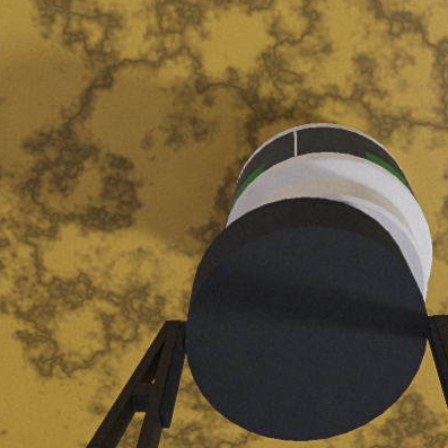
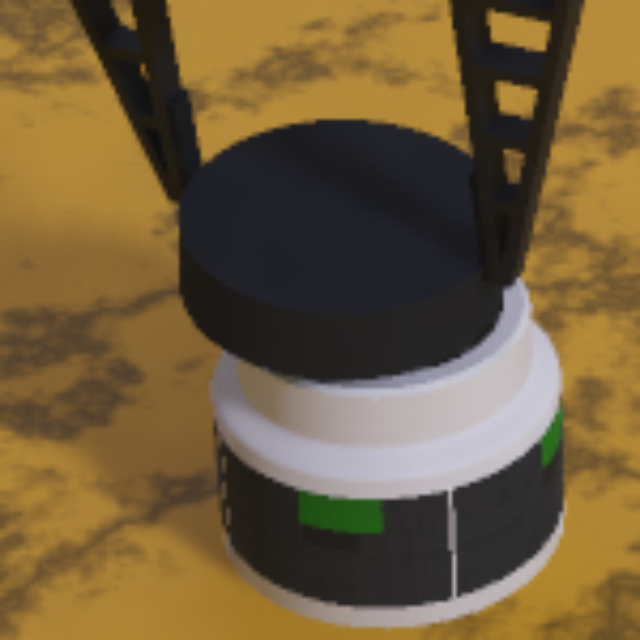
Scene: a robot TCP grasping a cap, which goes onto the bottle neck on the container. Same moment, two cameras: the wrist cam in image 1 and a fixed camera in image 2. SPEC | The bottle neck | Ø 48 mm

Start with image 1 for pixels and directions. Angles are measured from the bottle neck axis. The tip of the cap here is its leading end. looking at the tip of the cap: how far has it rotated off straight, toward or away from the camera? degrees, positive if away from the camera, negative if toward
-2°

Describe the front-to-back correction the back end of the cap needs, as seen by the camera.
Leaning toward the camera

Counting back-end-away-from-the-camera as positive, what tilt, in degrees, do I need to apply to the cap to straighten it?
-2 degrees

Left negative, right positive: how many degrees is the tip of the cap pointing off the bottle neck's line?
-5°

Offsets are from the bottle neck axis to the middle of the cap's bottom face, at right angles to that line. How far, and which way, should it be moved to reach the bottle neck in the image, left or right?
6.9 mm right

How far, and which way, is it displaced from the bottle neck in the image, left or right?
6.9 mm left
